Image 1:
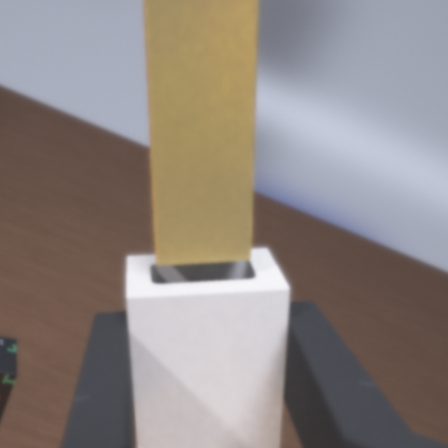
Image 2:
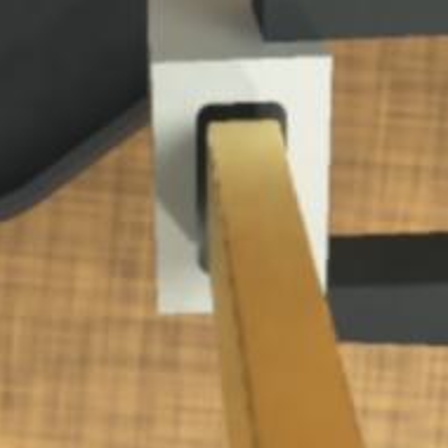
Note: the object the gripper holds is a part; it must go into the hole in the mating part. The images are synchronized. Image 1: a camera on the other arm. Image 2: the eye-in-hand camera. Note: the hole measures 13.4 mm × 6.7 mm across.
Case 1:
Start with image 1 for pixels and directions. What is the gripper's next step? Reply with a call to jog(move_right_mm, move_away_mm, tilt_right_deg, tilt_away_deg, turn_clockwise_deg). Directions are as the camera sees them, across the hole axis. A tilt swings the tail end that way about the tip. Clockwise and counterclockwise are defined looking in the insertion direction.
jog(0.0, 0.0, 0, 0, 0)
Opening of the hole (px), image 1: (201, 271)
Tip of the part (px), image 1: (201, 254)
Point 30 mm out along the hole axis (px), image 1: (199, 17)
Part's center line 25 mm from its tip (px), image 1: (199, 44)
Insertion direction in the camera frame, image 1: [0.07, 0.90, 0.44]
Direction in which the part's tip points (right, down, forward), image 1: [0.07, 0.90, 0.44]
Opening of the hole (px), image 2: (241, 190)
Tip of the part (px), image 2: (243, 200)
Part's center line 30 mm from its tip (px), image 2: (274, 372)
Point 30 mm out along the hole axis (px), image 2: (271, 355)
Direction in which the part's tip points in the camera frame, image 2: [0.03, -0.46, 0.89]
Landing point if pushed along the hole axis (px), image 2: (241, 190)
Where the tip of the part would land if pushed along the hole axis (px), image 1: (201, 271)
